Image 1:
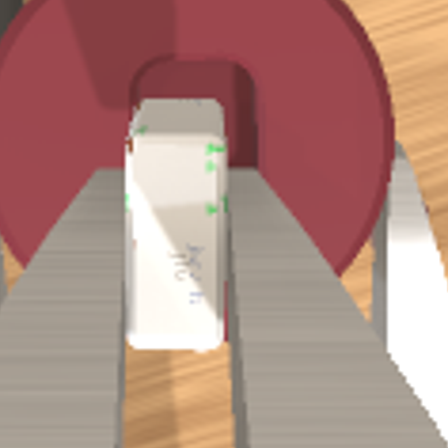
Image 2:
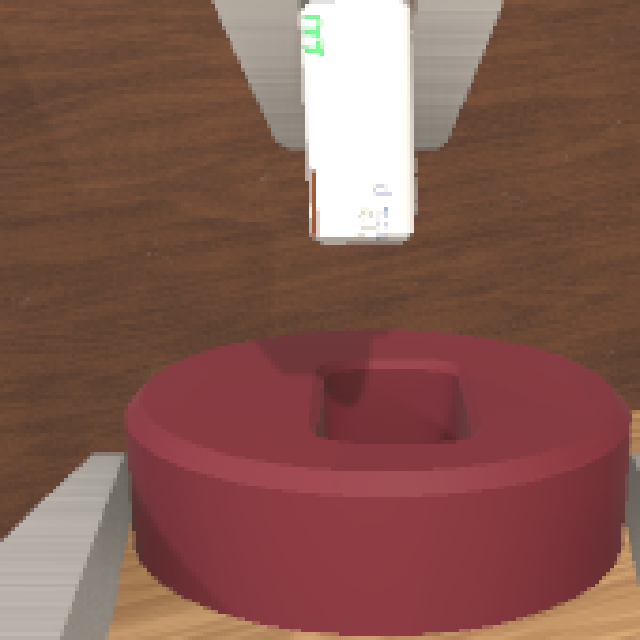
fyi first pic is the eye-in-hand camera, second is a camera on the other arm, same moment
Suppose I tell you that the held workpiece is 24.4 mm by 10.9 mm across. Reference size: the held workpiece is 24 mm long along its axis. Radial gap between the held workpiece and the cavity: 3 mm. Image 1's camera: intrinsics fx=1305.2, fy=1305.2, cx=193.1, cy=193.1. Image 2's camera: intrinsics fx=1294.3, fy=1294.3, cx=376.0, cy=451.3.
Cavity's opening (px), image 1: x=199, y=168
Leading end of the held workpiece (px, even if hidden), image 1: x=178, y=192
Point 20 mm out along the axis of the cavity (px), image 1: x=203, y=194
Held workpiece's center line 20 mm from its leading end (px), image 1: x=175, y=237
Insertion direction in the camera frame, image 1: [-0.02, -0.18, 0.98]
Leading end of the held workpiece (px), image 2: x=366, y=217
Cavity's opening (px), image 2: x=393, y=397
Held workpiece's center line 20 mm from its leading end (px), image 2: x=360, y=30
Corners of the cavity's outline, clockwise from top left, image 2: x=324, y=361, x=456, y=361, x=476, y=440, x=316, y=440
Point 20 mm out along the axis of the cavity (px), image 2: x=394, y=225
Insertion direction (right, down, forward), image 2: [0.00, 0.94, 0.34]
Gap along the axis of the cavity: 21 mm
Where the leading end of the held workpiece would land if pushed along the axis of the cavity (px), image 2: x=366, y=395
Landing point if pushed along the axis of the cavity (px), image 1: x=177, y=165

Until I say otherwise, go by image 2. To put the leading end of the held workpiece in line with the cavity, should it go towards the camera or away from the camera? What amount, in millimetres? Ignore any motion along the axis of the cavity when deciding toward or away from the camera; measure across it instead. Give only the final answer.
0 mm

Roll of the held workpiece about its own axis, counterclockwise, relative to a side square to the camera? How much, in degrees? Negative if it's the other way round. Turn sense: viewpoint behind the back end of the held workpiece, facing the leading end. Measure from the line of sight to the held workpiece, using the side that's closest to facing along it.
-3

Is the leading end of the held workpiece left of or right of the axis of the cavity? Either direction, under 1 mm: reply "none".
Left

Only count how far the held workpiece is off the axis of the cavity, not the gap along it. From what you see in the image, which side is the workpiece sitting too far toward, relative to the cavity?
The left

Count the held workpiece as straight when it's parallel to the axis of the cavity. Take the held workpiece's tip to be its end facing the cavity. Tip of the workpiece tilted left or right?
Right

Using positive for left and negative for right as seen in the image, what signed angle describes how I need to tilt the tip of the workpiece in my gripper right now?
2°

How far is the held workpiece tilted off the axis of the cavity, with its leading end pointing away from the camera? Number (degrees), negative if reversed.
4

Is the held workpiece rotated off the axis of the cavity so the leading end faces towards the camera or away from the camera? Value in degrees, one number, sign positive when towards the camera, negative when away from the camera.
-4

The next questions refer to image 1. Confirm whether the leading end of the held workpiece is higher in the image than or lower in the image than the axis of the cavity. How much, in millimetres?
0 mm
